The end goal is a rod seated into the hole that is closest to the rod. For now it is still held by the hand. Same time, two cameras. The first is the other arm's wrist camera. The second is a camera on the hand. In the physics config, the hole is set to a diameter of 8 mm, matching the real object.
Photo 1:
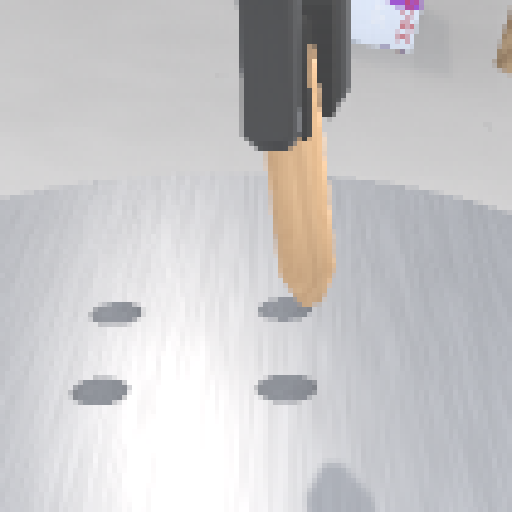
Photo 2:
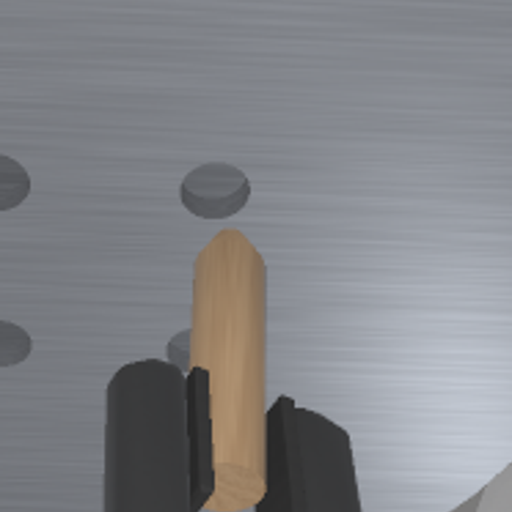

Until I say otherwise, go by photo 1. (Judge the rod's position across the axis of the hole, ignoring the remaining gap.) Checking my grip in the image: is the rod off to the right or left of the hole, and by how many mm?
Right, 3.3 mm
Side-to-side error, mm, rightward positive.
3.3 mm
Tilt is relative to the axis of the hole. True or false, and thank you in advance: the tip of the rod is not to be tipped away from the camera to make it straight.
False
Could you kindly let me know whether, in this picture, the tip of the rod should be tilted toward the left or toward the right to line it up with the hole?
The tip should be tilted toward the left.
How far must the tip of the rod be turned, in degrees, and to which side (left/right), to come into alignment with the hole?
5 degrees, left
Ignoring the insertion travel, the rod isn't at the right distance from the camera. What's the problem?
It's too close to the camera.
